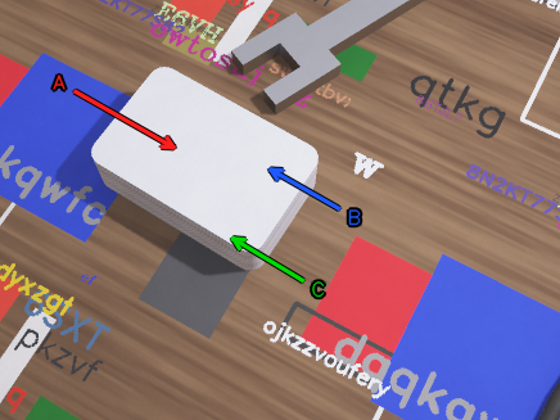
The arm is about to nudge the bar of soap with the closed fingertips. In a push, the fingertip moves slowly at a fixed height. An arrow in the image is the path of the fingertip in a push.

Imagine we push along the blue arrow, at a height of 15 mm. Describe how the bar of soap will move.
It slides, and turns counterclockwise by about 10° (seen from above).
